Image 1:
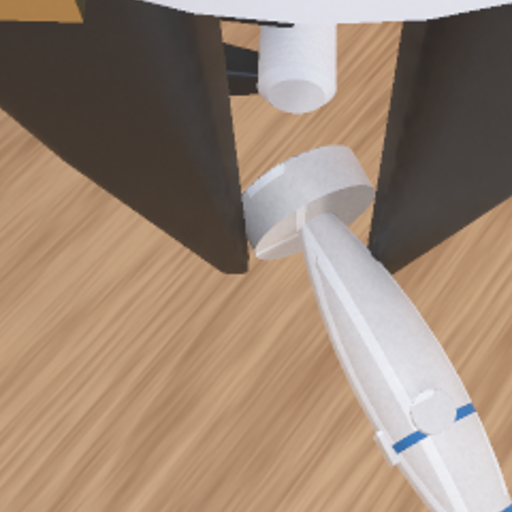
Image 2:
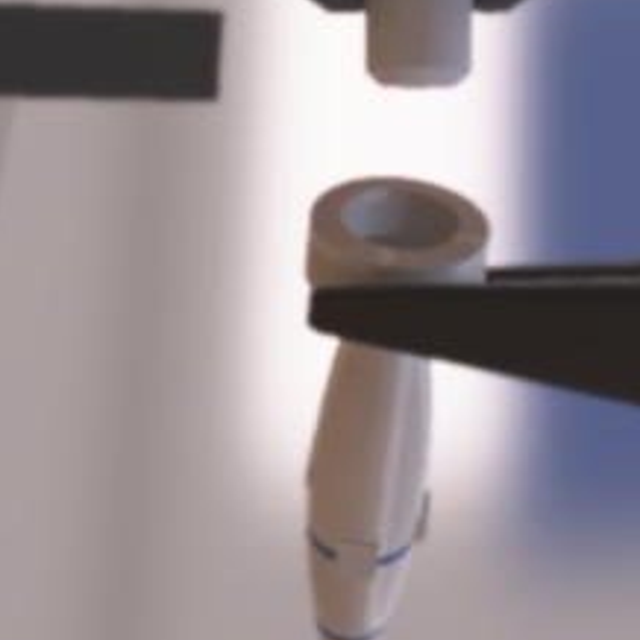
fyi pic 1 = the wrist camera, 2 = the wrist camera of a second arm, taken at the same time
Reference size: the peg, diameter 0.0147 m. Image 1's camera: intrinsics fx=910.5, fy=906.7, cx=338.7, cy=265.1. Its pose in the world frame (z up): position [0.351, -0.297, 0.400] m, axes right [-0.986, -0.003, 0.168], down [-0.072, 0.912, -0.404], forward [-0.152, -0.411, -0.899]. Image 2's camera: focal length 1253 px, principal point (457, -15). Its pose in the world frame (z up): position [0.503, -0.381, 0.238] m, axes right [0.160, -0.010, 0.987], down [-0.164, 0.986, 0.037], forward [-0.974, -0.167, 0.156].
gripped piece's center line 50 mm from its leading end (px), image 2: (362, 519)
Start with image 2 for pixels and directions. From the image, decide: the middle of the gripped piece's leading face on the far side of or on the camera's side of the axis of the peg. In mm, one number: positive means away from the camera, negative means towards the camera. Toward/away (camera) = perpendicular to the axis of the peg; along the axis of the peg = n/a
-0.2
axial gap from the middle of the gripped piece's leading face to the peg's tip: 17.4 mm
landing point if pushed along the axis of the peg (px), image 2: (400, 86)
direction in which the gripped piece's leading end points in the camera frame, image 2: [0.13, -0.94, -0.32]
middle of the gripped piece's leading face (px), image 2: (400, 217)
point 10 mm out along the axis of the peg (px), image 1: (295, 141)
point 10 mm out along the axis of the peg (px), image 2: (419, 161)
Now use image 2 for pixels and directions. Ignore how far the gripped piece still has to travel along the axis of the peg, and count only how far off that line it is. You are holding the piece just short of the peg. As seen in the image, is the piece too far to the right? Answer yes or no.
No
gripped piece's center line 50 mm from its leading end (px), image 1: (431, 430)
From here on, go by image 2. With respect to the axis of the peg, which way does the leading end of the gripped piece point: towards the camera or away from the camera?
towards
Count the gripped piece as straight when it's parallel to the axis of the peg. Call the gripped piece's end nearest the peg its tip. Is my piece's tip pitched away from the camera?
No.
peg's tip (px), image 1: (296, 96)
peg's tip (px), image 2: (418, 86)
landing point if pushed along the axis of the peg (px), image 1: (295, 104)
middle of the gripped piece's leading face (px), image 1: (293, 183)
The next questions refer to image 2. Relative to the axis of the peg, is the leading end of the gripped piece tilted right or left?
right
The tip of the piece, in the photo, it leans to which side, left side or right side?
right
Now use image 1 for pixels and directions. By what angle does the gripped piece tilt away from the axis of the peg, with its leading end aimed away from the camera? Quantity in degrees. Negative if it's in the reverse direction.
-7
